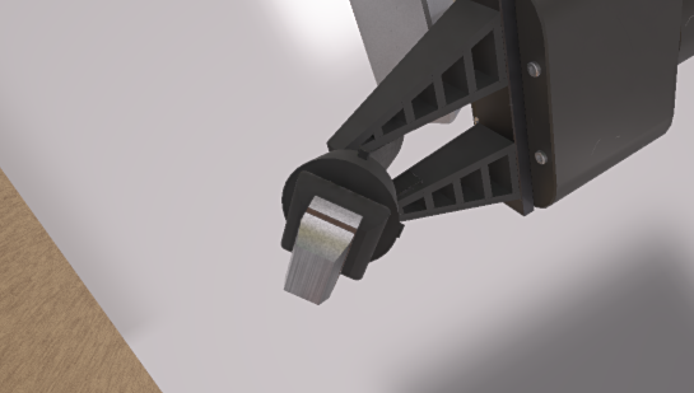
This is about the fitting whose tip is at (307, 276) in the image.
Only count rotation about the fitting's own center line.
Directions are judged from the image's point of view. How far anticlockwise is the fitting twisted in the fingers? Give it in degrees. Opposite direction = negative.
-30
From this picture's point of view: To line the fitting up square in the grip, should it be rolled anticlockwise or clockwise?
anticlockwise
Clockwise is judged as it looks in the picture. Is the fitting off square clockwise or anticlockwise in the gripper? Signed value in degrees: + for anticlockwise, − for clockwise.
-30
